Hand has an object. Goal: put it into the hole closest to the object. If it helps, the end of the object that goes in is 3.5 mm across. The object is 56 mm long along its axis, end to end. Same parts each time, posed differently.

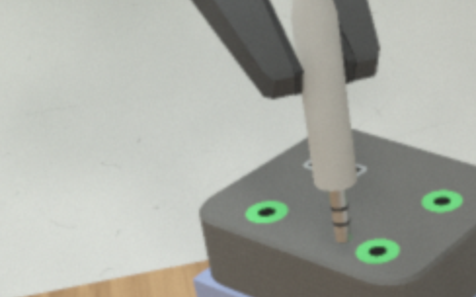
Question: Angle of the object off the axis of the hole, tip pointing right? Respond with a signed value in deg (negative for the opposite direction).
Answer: 1
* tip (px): (343, 240)

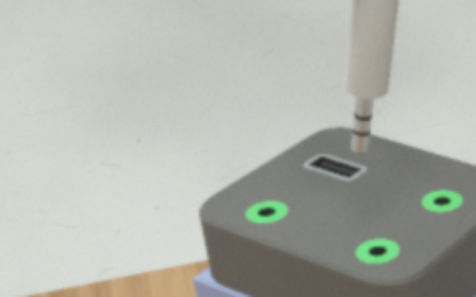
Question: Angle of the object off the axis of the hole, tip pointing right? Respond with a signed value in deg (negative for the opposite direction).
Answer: -11
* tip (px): (359, 150)

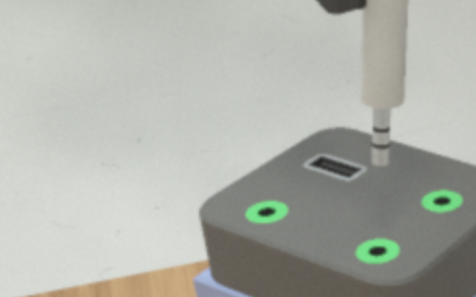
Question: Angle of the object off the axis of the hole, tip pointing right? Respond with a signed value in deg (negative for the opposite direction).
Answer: -6
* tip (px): (380, 164)

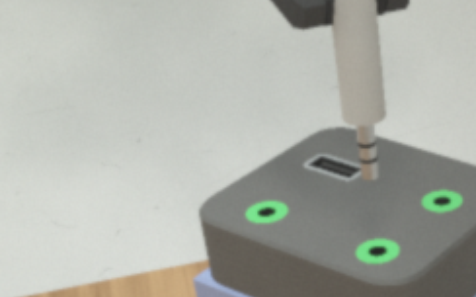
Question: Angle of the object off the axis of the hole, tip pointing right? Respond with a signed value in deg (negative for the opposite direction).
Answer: 0
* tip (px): (370, 178)

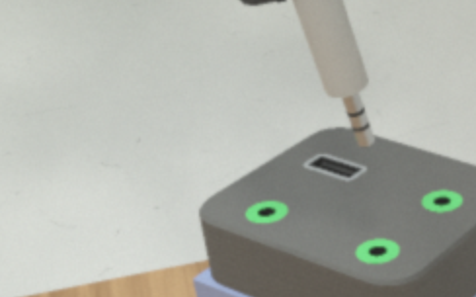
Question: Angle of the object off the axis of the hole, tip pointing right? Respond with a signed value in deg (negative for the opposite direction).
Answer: 11
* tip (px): (366, 143)
